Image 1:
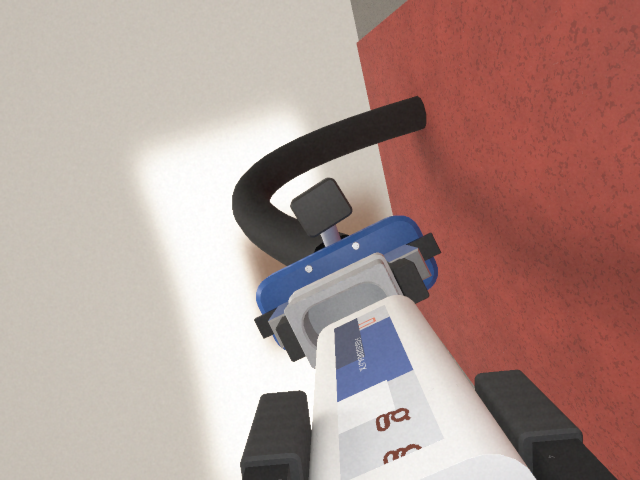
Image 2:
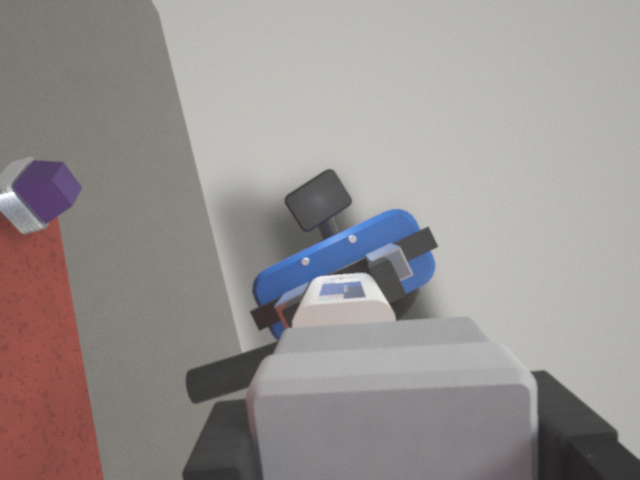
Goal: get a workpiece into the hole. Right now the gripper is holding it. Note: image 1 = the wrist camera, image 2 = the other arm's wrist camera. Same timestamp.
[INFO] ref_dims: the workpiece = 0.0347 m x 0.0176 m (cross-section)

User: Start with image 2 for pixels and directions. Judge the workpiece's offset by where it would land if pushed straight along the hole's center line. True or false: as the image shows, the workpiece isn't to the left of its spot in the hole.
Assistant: False
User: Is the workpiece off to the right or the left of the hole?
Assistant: It's off to the left.
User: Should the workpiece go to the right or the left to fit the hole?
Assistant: It should go to the right.
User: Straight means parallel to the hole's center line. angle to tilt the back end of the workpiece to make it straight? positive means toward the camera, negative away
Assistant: +7°
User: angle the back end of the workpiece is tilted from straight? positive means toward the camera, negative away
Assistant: -7°
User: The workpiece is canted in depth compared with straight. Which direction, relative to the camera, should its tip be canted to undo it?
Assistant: Away from the camera
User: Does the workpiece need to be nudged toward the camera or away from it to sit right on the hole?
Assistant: Toward it
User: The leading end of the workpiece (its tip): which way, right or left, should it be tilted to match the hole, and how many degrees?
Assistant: Left, 2°
